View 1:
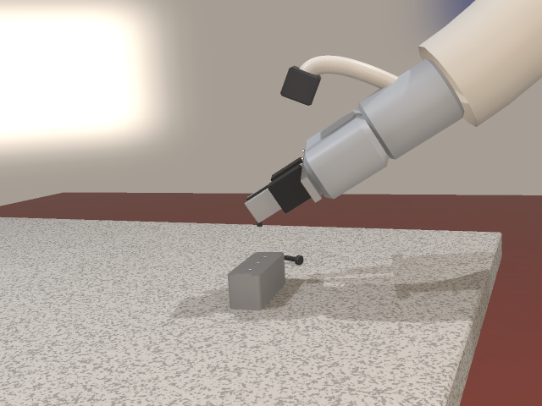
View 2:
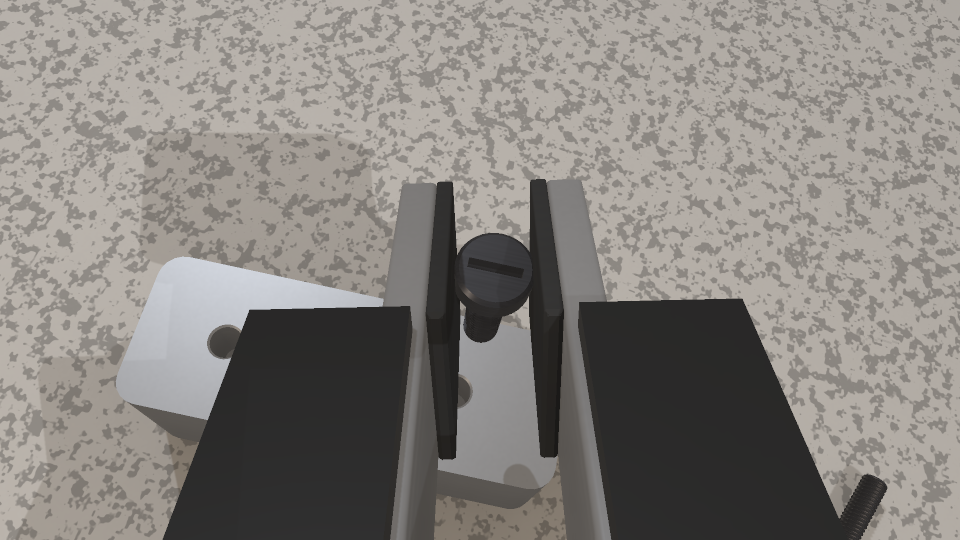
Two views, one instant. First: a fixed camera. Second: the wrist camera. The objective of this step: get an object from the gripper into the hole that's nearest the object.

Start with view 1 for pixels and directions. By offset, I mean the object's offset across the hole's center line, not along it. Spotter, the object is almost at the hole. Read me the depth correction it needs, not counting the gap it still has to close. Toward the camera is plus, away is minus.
+2.4 mm
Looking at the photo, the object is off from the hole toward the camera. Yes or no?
No
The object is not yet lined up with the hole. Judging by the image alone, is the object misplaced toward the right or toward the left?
Toward the left
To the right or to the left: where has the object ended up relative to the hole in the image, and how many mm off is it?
To the left, 1.9 mm
